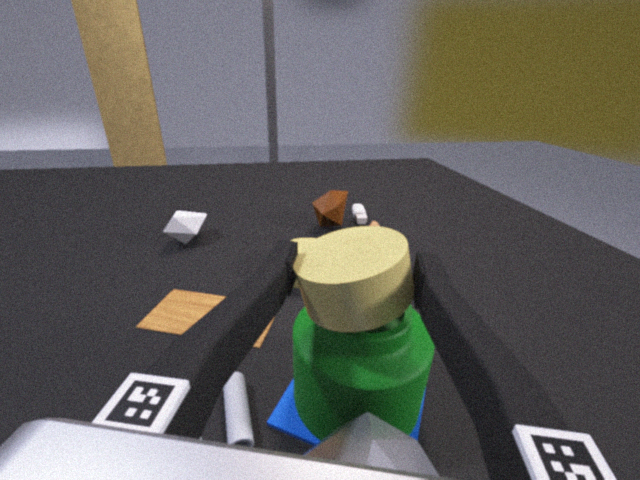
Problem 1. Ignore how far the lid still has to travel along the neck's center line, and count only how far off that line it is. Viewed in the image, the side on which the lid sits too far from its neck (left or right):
Left

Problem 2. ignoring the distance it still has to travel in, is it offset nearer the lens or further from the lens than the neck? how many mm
nearer the lens, 5.4 mm

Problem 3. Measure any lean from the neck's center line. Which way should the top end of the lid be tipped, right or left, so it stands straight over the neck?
It should be tipped right.
